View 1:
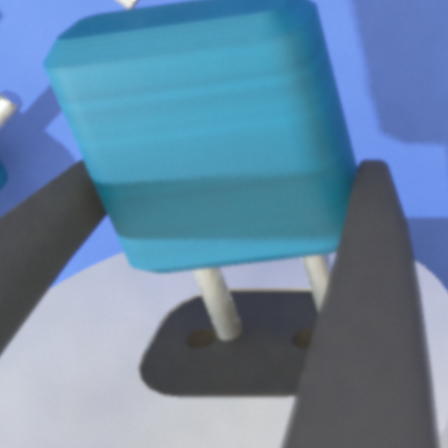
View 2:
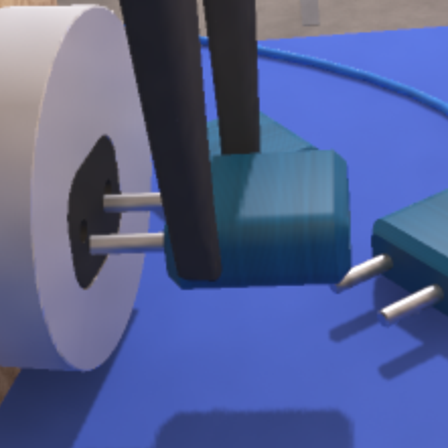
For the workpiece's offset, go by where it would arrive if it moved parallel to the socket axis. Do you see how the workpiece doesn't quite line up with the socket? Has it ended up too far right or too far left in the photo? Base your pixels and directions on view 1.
It's ended up too far right.
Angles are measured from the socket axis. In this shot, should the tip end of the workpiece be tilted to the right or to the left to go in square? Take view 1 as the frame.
It should be tilted to the left.
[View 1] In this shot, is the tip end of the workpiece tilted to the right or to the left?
It's tilted to the right.
